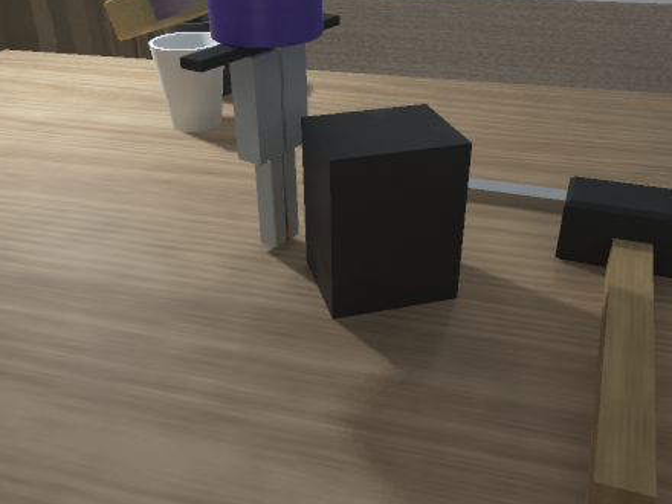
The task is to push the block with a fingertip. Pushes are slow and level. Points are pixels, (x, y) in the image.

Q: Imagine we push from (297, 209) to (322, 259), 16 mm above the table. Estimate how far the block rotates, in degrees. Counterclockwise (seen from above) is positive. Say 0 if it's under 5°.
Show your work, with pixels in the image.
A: In the image, it goes mostly down.
The center of mass is at (380, 209). Projected to the push's height, it's at (379, 257).
The push's line passes left of the center of mass.
Pushing down, left of the center of mass, turns it counterclockwise.
Answer: 31
